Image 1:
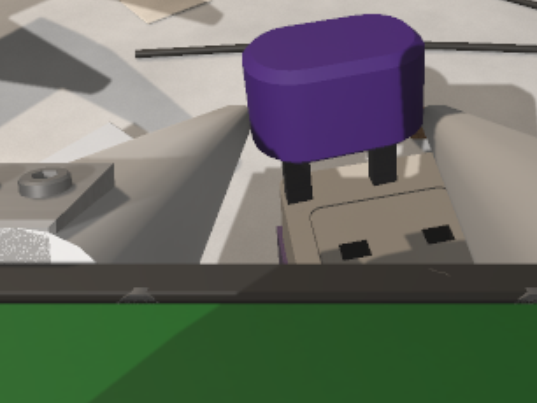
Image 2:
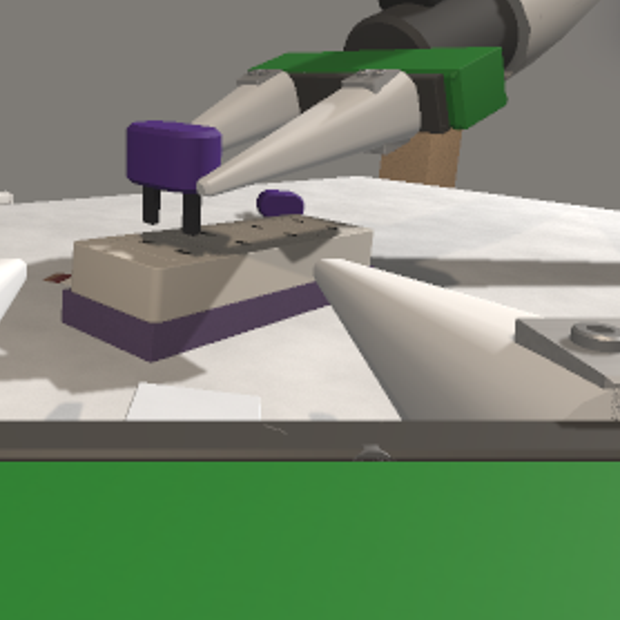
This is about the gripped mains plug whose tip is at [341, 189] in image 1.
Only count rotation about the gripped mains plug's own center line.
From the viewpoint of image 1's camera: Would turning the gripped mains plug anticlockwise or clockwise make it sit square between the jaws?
Clockwise
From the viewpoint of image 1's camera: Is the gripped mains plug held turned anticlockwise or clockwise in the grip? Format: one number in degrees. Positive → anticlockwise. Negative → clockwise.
15
